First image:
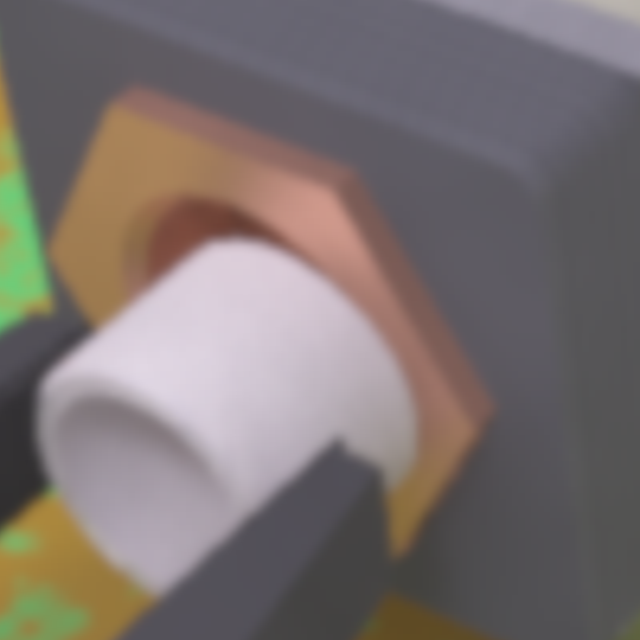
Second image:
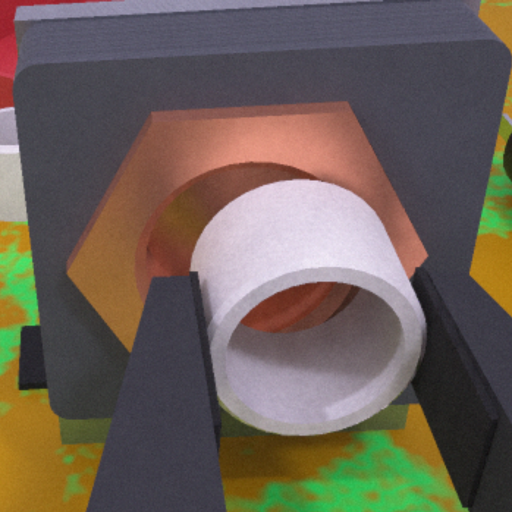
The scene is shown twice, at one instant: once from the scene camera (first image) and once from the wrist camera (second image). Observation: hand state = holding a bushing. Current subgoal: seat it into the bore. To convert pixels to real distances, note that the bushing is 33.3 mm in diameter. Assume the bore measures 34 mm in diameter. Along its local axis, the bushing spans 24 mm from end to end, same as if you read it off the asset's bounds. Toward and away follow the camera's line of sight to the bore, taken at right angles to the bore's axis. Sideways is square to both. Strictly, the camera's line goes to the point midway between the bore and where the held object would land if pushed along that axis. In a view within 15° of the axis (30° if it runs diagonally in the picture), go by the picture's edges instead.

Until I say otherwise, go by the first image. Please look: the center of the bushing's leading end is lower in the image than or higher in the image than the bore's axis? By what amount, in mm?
5.6 mm lower

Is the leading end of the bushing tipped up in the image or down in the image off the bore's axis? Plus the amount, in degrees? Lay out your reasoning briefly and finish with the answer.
Leading end at [296, 370]
20 mm back along its center line: [177, 474]
If it were straight, that would be at [177, 474]
The difference has a component of 0.5 px up in the image
At about 9.46 px/mm, that's 0.5 / 9.46 = 0.1 mm
Its tail end leans asin(0.1 / 20) = 0° that way
=> 0°

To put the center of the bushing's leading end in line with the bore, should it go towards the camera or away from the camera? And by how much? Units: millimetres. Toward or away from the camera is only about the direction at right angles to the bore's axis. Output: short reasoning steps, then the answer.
The first image: leading end at [296, 370], bore at [254, 339]
The second image: leading end at [289, 269], bore at [246, 264]
Let g be the gap along the axis, d the offset away from the first image's camera, and s the offset downward in the first image
s ≈ 5.6 mm
In the first image it looks -1.2 mm out along the axis: 0.84 g + 0.54 d = -1.2
In the second image it looks 6.7 mm across the axis (right is positive): -0.81 d + 0.58 s = 6.7
Solving: g = 1.3 mm, d = -4.3 mm
=> 4.3 mm away
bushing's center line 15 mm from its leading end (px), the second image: [303, 320]
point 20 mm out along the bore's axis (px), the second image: [262, 334]
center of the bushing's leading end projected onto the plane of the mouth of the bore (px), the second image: [287, 265]
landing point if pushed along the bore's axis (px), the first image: [304, 363]

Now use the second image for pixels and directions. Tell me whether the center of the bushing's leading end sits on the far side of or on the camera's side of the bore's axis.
far side

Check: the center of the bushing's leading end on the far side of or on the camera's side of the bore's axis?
far side
